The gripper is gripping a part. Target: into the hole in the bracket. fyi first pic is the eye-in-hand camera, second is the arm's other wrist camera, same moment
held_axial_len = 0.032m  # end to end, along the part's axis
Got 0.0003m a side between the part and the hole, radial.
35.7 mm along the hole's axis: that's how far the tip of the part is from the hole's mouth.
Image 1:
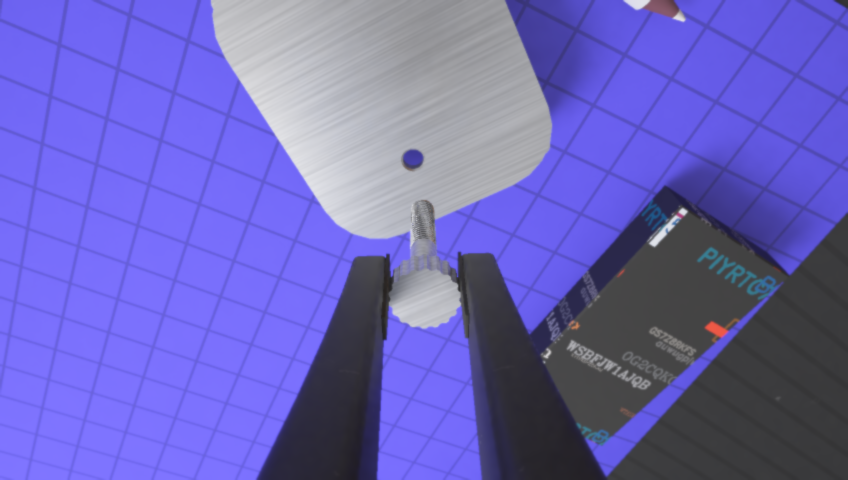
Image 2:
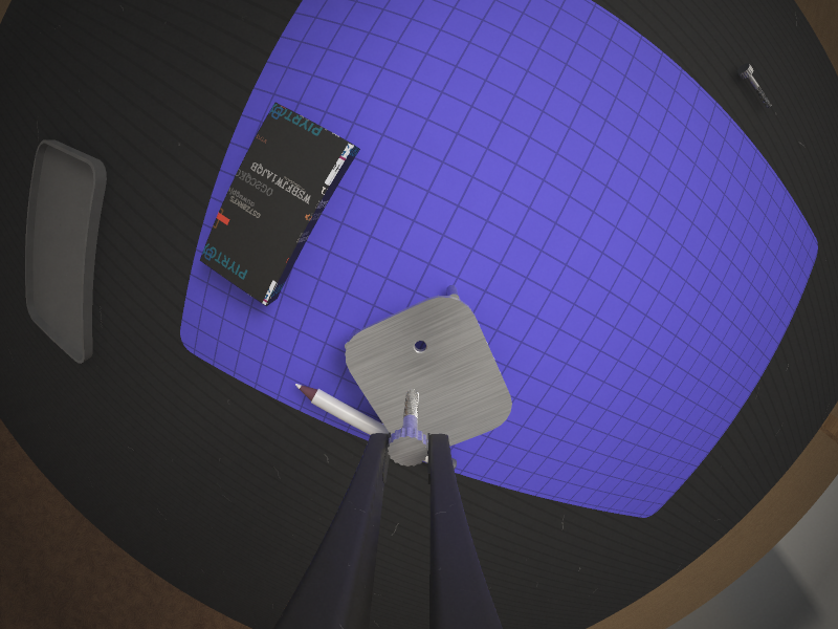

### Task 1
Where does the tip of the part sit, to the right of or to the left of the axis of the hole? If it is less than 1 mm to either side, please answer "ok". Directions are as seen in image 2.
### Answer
Left
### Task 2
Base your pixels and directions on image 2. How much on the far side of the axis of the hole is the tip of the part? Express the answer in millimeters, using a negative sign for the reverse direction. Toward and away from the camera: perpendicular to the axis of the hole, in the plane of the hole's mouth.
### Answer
3.6
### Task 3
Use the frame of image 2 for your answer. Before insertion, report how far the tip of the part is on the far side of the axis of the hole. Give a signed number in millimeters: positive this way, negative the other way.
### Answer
3.6
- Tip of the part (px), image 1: [422, 209]
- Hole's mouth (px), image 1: [413, 159]
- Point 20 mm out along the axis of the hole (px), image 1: [413, 192]
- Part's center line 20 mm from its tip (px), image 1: [423, 259]
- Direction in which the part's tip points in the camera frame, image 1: [-0.01, -0.50, 0.87]
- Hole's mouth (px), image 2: [420, 346]
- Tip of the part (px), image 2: [412, 394]
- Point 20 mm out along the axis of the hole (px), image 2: [419, 366]
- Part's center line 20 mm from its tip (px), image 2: [409, 426]
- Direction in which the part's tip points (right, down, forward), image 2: [0.01, -0.30, 0.95]
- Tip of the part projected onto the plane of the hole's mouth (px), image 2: [416, 353]
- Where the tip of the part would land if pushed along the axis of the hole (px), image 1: [421, 147]
